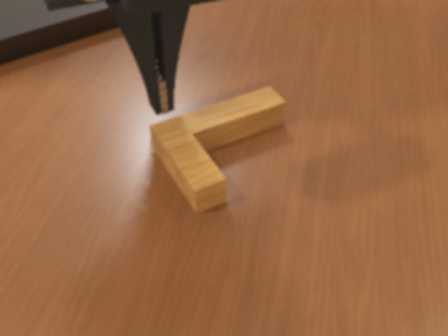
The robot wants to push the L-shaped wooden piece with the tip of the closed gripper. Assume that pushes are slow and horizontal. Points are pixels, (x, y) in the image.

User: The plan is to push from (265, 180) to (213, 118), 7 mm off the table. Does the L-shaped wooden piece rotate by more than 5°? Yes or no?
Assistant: Yes
